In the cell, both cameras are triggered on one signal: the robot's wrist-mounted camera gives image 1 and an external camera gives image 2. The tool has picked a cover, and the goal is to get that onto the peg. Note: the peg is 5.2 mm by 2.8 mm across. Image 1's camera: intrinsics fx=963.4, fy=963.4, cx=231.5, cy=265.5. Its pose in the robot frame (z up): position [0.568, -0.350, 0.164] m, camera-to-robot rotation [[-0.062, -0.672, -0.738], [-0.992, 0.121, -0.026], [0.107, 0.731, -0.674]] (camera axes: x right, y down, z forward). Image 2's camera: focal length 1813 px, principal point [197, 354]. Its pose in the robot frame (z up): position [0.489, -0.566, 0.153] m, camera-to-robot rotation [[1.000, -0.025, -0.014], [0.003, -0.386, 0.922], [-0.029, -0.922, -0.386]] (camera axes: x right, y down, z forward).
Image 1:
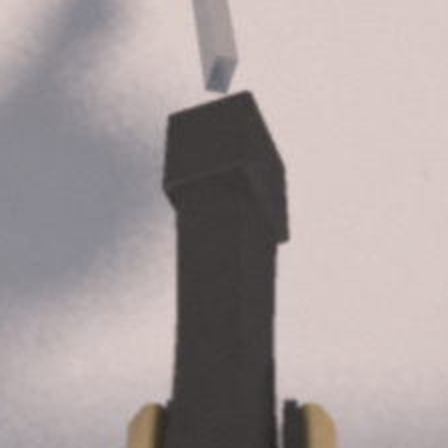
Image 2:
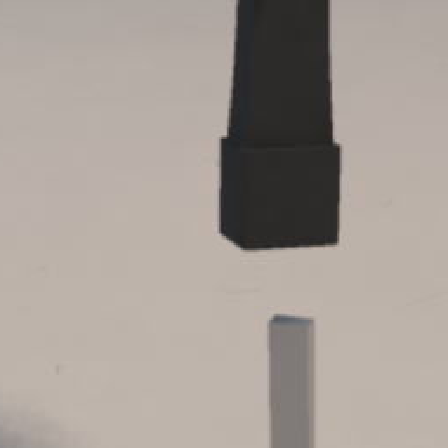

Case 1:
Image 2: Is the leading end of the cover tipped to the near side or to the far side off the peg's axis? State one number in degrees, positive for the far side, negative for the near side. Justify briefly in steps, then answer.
If it were straight, the cover would be seen about 71° from end-on
It's seen about 77° from end-on
Its tail end leans 77 - 71 = 6° to the far side, so its leading end points to the near side
Final answer: -6
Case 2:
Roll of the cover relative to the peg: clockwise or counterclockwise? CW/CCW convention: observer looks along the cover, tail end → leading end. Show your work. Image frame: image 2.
Across its leading end, its midline runs from [229, 242] to [325, 236]
Matched to the peg, that would run from [230, 235] to [326, 244]
So it's rolled about 38° counterclockwise
Final answer: Counterclockwise
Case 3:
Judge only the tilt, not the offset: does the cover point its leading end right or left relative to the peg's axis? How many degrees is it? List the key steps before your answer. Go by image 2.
Leading end at [278, 239]
20 mm back along its center line: [281, 77]
If it were straight, that would be at [276, 80]
The difference has a component of 5.4 px right
At about 8.37 px/mm, that's 5.4 / 8.37 = 0.6 mm
Its tail end leans asin(0.6 / 20) = 2° that way, so its leading end points left
Final answer: 2 degrees left
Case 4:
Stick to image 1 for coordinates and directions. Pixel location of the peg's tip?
[221, 75]
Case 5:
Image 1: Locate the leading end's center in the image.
[227, 142]
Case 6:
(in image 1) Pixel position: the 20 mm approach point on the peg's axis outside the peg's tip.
[240, 187]
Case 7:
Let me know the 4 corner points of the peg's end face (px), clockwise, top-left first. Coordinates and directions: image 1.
[216, 55], [239, 59], [226, 94], [204, 90]
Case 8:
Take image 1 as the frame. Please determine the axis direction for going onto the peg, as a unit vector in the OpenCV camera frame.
[-0.11, -0.73, 0.67]
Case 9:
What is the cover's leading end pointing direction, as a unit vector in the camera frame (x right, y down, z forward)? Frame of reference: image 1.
[0.00, -0.71, 0.70]
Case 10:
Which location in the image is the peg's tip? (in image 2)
[291, 320]
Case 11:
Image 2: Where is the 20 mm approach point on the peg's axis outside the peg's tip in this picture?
[290, 166]
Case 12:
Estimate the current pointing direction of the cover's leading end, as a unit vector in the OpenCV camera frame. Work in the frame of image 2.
[-0.01, 0.96, 0.29]
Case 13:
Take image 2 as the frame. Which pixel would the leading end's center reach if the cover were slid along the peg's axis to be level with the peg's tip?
[279, 319]
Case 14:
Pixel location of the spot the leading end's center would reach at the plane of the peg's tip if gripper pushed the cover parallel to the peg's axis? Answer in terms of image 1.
[218, 86]
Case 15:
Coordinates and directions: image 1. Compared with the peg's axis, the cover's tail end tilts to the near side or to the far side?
Near side
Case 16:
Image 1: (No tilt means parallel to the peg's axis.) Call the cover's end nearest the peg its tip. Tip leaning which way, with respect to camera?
Away from the camera.
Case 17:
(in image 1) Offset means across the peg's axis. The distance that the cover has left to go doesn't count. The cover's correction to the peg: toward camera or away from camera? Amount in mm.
Toward camera, 1.5 mm.
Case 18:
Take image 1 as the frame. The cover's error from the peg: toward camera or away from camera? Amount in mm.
Away from camera, 1.5 mm.
